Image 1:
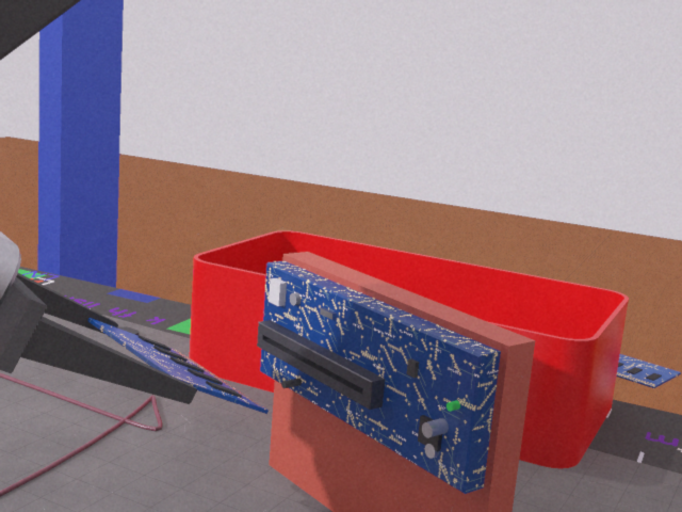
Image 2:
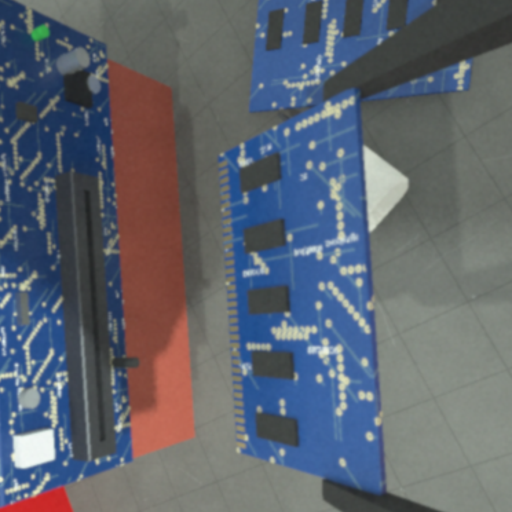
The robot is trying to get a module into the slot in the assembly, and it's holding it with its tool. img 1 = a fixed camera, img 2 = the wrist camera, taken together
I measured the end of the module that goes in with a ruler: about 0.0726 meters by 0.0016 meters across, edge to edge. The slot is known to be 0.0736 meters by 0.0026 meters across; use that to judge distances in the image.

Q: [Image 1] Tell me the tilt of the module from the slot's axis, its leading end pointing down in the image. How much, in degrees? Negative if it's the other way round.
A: +24
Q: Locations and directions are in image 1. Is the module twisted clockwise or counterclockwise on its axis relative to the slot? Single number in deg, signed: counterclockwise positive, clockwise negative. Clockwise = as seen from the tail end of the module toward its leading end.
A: 0
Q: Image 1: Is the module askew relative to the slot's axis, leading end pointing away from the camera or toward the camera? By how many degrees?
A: 11 degrees away
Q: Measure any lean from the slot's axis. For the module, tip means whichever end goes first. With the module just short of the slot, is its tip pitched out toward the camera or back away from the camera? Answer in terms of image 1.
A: Back away from the camera
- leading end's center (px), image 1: (218, 379)
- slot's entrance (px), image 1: (309, 362)
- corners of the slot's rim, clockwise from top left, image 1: (263, 334), (362, 388), (361, 394), (263, 340)
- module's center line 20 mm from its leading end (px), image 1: (179, 365)
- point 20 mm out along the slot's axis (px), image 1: (270, 369)
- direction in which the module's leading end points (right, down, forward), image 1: [0.67, 0.36, 0.65]
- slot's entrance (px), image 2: (95, 315)
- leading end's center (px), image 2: (229, 303)
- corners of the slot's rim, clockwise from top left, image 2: (84, 191), (90, 192), (105, 438), (100, 439)
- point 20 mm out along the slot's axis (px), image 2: (149, 310)
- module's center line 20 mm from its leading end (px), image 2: (281, 298)
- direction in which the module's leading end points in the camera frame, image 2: [-0.42, 0.04, 0.91]
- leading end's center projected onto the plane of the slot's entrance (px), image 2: (95, 314)
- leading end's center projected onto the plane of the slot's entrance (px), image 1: (309, 362)
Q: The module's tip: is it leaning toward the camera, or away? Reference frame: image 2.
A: away
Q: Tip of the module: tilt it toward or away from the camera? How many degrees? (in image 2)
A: Toward, 26°
